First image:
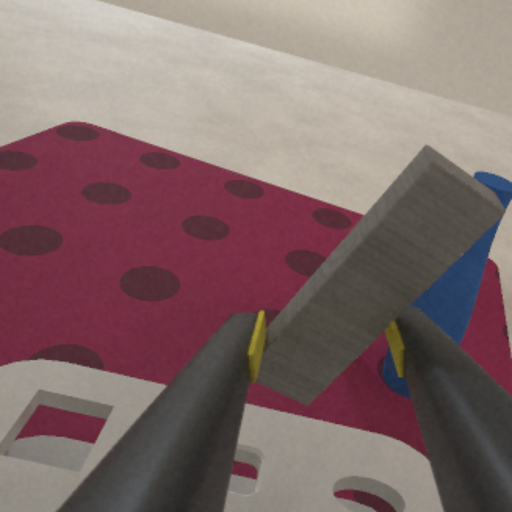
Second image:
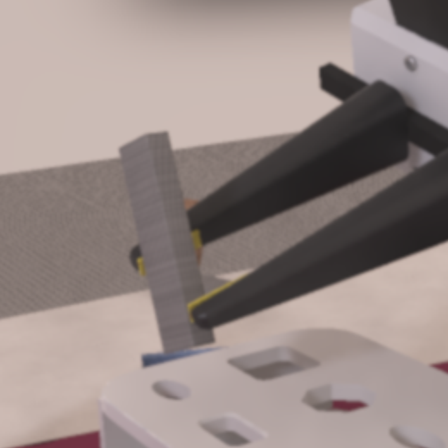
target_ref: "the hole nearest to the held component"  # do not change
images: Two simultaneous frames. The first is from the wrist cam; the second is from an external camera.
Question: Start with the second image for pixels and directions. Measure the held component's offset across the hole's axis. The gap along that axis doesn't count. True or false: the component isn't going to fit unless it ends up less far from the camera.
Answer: True
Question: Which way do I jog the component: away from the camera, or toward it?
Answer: toward
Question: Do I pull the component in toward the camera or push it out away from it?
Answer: Pull it in toward the camera, 4.1 mm.
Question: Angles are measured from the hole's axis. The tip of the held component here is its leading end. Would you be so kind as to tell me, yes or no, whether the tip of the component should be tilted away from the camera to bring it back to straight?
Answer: Yes
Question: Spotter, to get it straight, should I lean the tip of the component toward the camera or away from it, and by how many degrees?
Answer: Away from the camera, 19°
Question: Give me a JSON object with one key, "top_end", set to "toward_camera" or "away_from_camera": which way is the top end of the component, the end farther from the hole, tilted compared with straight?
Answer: {"top_end": "away_from_camera"}
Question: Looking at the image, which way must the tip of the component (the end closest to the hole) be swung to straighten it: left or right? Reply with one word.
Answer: left
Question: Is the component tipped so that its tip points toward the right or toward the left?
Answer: Its tip points toward the right.
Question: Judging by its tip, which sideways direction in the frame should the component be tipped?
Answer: Left
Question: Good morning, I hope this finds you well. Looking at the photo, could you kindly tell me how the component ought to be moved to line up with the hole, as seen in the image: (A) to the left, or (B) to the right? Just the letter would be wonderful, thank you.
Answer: B
